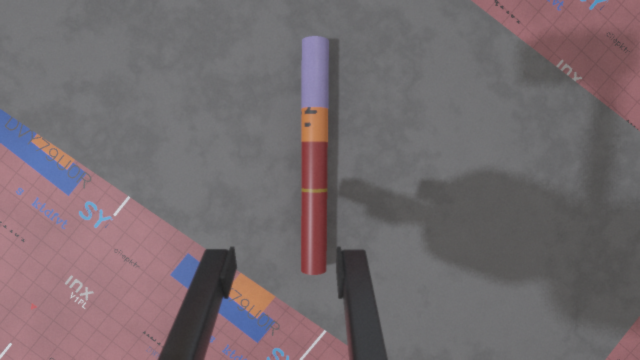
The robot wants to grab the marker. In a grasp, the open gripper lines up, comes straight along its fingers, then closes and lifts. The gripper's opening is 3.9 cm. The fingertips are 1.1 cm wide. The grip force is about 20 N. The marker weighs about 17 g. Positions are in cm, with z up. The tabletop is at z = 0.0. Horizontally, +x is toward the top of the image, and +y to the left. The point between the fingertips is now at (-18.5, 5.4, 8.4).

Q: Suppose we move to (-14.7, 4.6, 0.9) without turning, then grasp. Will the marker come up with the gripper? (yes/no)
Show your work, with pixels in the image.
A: Open fingertips: (276, 158) and (341, 158)
Their height above the table: 0.9 cm
Way in: clear.
The fingers overlap it by 1.0 cm from their tips.
Width at the pads: 1.5 cm
Once gripped, the pads press on it head-on.
Weight: about 17 g
Center of mass: (314, 157)
The pads can hold that.
Answer: yes

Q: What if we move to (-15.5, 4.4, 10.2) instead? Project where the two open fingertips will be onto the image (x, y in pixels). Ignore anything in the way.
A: (250, 183) and (368, 184)

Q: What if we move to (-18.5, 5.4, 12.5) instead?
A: (200, 302) and (347, 302)

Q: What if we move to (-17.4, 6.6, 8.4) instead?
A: (202, 228) and (304, 228)

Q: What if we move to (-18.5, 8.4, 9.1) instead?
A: (149, 263) and (256, 263)

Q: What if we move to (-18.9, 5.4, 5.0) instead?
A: (252, 243) and (331, 244)

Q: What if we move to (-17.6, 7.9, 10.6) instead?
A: (140, 250) and (262, 250)
